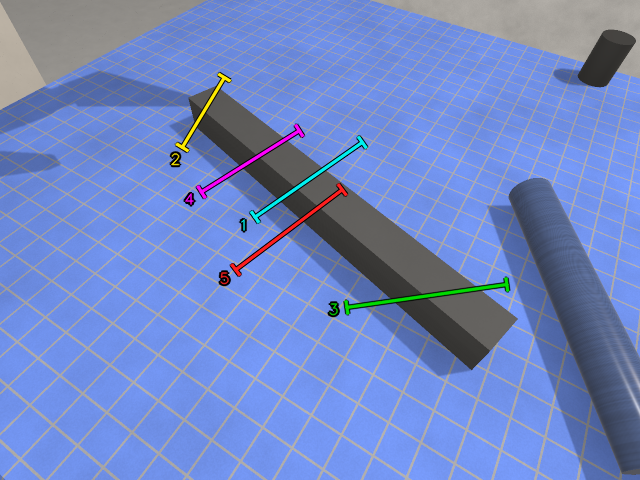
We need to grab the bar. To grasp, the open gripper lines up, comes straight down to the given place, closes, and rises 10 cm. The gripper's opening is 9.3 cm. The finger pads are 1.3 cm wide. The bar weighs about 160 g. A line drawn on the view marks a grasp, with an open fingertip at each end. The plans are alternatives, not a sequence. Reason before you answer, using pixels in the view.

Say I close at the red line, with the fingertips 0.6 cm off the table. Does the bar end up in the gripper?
Open fingertips: (235, 269) and (342, 189)
Way in: clear.
The fingers overlap it by 2.0 cm from their tips.
Width at the pads: 2.4 cm
Once gripped, the pads press on it head-on.
Weight: about 160 g
Center of mass: (318, 200), 0.0 cm horizontally from the middle of where it's gripped
The pads can hold that.
Answer: Yes.

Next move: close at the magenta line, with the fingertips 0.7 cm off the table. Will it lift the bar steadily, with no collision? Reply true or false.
Open fingertips: (201, 192) and (299, 130)
Way in: clear.
The fingers overlap it by 1.9 cm from their tips.
Width at the pads: 2.5 cm
Once gripped, the pads press on it head-on.
Weight: about 160 g
Center of mass: (318, 200), 6.4 cm horizontally from the middle of where it's gripped
The pads can hold that.
Answer: true
